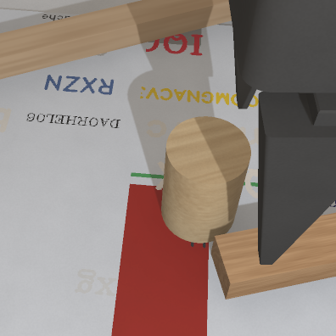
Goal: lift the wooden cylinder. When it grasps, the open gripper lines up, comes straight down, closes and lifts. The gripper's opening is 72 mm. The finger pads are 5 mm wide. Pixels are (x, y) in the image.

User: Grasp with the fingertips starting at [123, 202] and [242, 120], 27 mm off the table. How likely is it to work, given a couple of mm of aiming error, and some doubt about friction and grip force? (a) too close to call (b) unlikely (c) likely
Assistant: a
